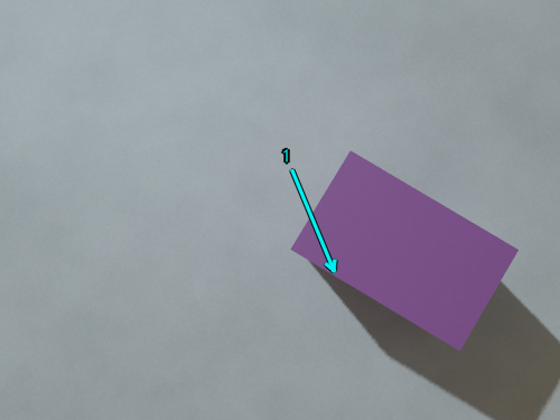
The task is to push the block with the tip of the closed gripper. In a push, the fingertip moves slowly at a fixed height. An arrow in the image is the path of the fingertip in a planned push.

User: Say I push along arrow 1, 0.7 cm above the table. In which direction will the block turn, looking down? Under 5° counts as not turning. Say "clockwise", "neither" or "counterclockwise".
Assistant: counterclockwise
